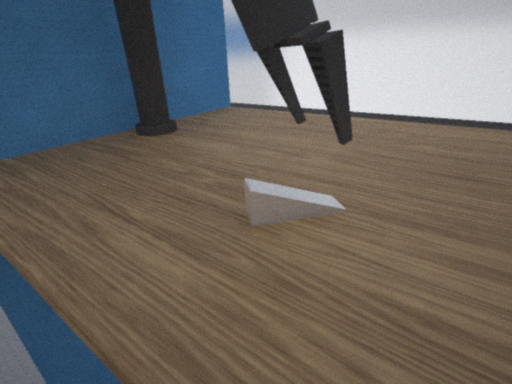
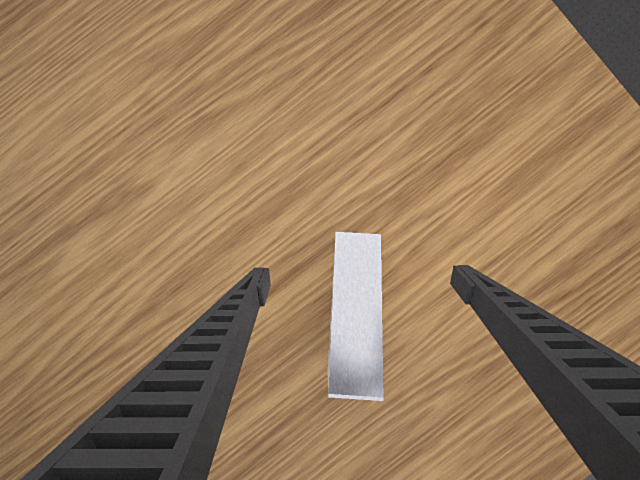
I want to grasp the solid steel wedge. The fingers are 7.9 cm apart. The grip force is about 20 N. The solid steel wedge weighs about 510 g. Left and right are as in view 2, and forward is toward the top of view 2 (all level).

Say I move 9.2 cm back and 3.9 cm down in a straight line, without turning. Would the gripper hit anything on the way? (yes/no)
no
